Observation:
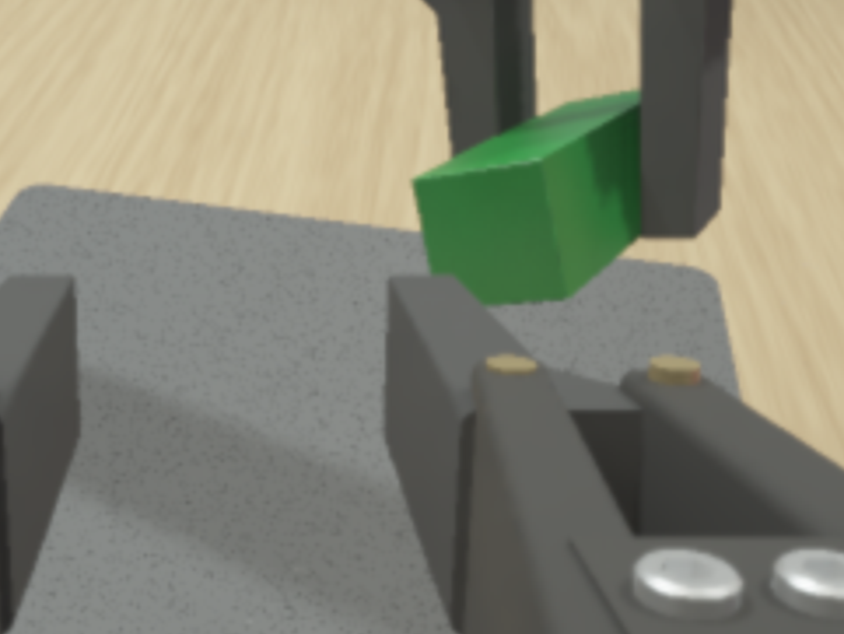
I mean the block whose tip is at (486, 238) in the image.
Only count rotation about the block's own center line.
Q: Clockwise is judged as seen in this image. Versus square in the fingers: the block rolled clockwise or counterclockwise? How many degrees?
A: 9° counterclockwise
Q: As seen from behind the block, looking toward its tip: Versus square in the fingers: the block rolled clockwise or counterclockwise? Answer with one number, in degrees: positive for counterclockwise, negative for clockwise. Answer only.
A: -9
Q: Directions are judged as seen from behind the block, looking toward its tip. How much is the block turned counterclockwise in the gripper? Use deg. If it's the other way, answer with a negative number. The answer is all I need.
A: -9
